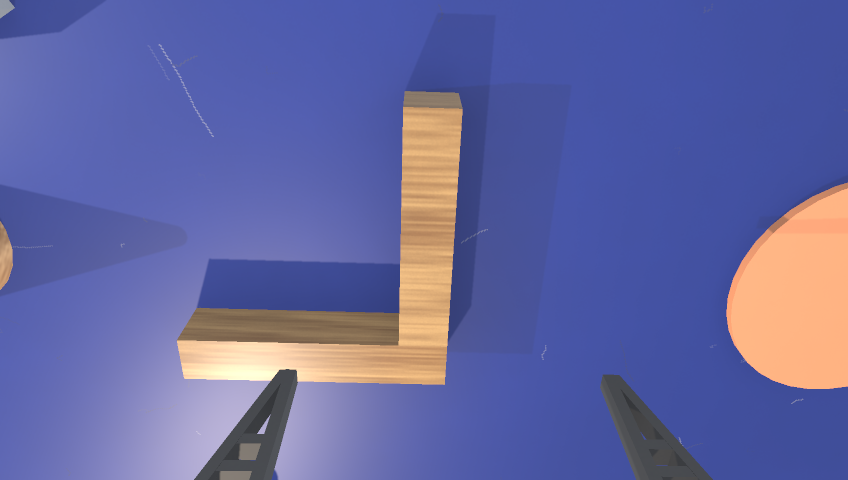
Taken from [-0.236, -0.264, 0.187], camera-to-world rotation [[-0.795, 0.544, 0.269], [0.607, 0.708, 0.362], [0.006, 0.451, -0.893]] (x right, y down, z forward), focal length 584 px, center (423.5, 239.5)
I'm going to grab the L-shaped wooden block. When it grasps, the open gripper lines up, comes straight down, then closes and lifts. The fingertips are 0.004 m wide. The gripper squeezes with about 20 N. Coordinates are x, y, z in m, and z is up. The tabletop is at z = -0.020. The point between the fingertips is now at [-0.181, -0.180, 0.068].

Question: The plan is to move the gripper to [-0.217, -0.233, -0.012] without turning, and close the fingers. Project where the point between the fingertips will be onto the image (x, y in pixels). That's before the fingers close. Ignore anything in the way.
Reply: [431, 67]

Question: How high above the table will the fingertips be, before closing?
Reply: 0.008 m

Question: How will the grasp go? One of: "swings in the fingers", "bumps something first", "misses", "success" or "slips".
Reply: misses

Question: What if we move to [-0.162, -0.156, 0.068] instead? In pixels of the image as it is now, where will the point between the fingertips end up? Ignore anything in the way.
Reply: [445, 463]
